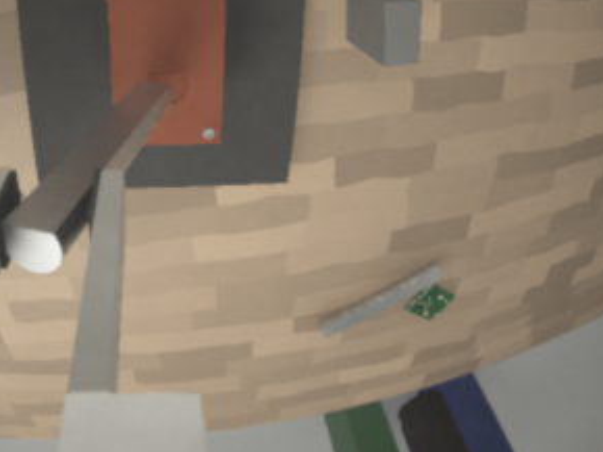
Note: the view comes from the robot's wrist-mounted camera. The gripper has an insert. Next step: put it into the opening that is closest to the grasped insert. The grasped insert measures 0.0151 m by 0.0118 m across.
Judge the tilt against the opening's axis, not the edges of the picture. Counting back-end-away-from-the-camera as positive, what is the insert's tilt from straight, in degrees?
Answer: -2 degrees
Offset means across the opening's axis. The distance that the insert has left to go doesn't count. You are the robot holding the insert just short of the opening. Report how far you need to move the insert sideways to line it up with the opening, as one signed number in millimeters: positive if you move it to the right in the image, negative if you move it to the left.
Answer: +5 mm
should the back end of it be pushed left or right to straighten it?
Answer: right
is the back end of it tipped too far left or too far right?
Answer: left
